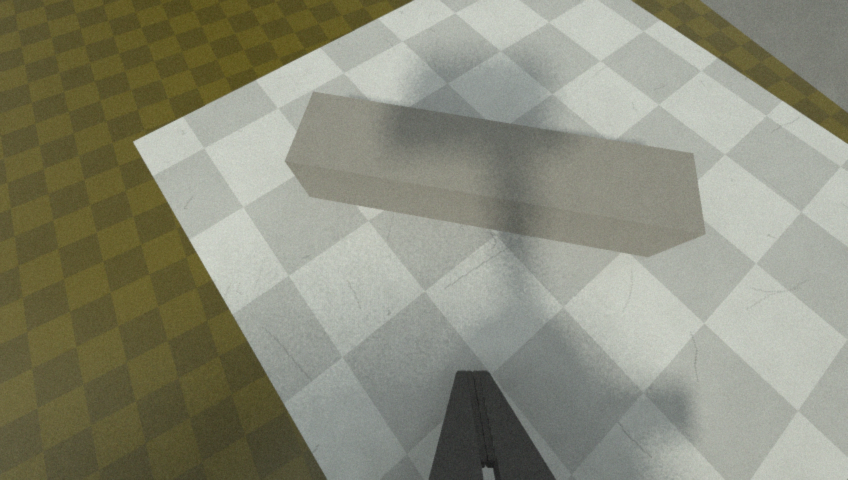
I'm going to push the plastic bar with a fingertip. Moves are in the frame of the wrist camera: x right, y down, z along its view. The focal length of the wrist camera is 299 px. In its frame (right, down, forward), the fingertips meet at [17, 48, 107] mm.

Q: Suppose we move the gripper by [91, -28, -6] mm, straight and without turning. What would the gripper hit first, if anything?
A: Nothing

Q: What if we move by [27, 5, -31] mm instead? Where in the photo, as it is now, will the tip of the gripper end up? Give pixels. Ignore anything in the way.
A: [598, 449]
